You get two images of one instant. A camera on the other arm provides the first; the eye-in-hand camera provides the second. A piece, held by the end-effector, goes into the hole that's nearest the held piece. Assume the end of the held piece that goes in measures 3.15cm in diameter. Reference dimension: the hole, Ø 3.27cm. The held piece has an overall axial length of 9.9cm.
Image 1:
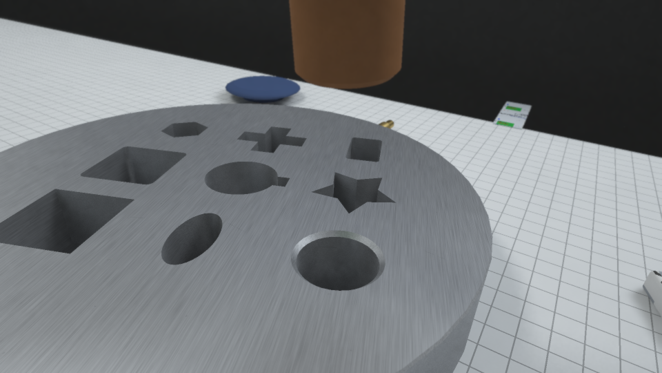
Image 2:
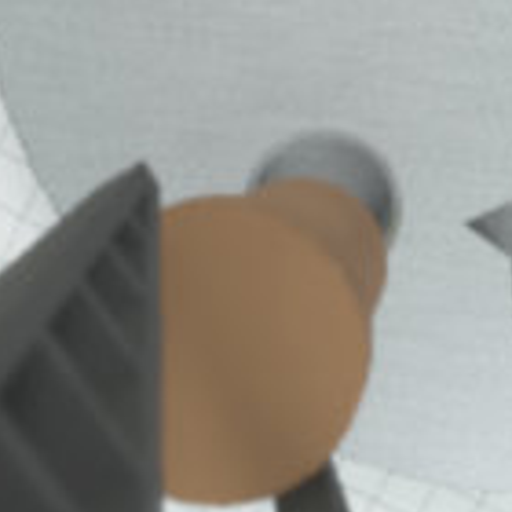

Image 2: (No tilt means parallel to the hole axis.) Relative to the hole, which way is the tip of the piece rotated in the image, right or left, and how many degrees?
Right, 4 degrees

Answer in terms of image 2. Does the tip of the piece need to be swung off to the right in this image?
No.

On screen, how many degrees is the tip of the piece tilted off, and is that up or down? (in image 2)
4°, down

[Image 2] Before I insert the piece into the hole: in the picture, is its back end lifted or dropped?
Lifted

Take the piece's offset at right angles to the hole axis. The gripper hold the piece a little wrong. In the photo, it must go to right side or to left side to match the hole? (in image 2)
Right side

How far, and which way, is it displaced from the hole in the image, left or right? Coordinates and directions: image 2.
2 mm left

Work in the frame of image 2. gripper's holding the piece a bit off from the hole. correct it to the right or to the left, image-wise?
to the right

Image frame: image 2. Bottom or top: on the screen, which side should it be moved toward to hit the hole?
bottom
